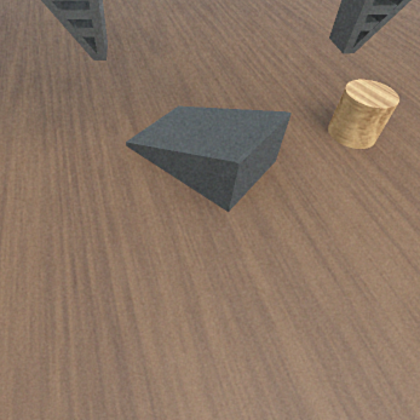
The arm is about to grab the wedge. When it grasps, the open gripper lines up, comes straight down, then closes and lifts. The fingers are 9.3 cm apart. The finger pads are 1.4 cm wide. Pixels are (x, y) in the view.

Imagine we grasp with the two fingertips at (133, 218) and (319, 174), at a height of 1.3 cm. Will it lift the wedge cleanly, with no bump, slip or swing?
No.
